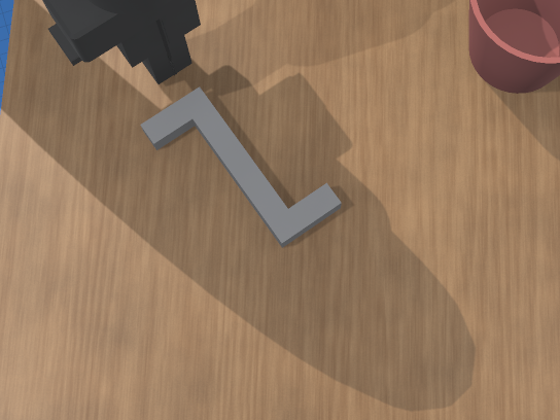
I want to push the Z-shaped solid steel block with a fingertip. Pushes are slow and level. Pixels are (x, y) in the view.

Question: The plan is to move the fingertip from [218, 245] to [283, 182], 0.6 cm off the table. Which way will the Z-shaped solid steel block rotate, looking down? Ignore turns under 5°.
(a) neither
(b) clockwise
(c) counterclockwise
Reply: c
